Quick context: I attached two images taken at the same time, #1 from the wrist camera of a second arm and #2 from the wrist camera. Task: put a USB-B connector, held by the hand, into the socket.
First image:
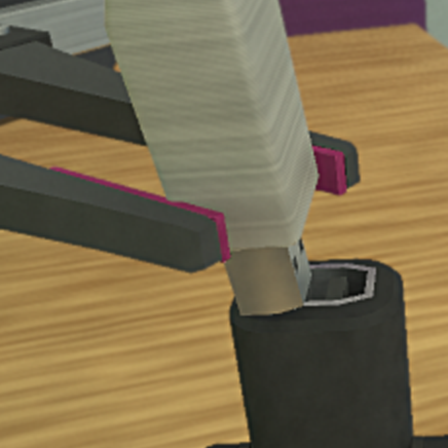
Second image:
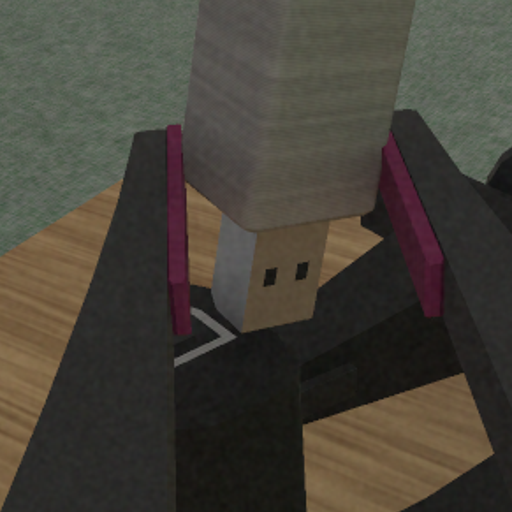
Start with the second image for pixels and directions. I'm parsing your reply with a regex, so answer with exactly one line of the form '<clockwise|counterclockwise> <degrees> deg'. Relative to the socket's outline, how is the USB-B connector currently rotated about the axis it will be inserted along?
clockwise 4 deg

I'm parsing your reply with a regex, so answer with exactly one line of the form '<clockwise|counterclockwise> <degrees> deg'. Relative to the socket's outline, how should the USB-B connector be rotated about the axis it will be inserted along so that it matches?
counterclockwise 4 deg

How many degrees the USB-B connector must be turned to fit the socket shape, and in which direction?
4° counterclockwise

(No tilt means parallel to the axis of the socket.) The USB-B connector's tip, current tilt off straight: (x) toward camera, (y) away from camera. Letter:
x

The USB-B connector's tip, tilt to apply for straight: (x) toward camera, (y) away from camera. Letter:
y

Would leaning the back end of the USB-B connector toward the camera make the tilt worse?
No

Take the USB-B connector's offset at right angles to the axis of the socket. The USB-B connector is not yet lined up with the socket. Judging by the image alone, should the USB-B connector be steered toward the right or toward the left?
Toward the left

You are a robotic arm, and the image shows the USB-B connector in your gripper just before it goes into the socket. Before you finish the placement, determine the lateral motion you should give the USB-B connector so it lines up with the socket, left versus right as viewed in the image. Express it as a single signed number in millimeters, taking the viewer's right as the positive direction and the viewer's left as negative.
-9.2 mm

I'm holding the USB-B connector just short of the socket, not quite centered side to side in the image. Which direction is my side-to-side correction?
Leftward.

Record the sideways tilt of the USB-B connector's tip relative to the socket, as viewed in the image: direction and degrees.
Left, 12°

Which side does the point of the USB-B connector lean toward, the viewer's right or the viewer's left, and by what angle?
The viewer's left, 12°

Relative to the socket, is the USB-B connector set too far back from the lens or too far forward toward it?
Too far forward toward the lens, 1.1 mm.

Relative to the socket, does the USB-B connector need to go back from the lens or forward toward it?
Back from the lens, 1.1 mm.

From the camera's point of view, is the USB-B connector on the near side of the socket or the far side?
The near side.
